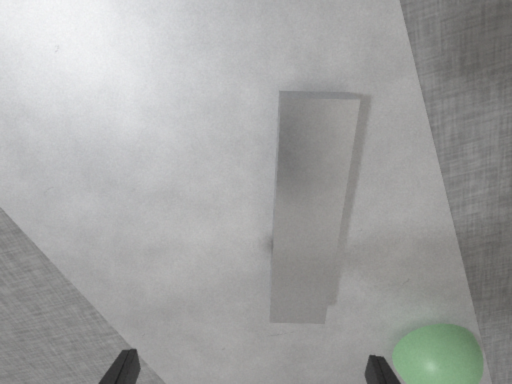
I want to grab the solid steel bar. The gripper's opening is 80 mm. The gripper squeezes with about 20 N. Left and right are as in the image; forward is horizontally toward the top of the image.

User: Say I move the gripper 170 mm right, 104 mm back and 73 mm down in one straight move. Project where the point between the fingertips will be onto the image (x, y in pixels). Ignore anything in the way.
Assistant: (502, 367)

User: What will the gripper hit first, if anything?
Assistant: The dome

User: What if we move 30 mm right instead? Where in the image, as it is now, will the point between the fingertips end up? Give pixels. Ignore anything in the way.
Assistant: (337, 362)
